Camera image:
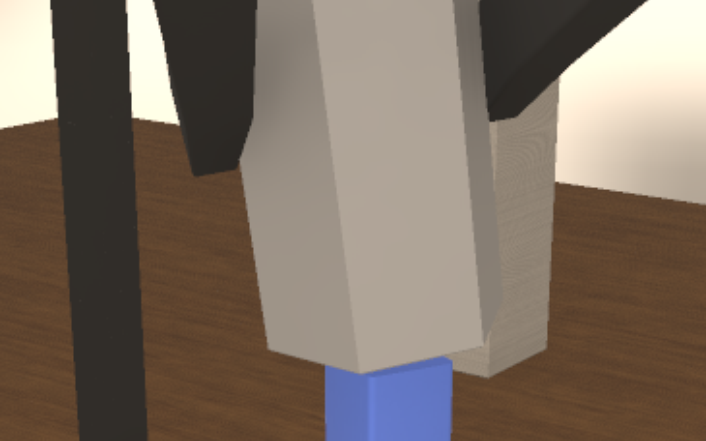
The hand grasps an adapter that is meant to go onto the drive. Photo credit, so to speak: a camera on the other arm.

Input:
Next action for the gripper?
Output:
Swing the adapter's back end 7° right and 4° away from the camera, pivoting on its leading end. Roll it 13° counterclockwise, as seen from its back end. Shift the adapter 0.65 cm away from the camera. Then guide it straight on.
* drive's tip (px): (388, 356)
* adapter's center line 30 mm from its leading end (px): (360, 87)
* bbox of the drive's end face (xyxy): [322, 336, 455, 377]
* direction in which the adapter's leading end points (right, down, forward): [0.10, 0.89, 0.45]
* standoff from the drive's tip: 0.62 cm
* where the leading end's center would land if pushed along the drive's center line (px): (387, 372)
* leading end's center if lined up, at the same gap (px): (389, 310)
